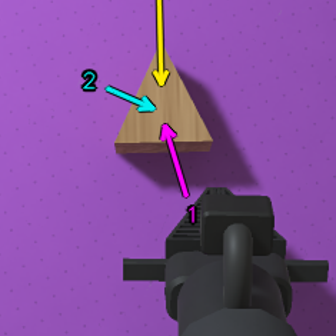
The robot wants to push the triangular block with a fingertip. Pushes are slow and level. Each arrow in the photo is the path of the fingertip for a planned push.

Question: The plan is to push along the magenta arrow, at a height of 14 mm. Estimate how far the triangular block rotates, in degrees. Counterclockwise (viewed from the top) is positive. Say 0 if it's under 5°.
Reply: 0
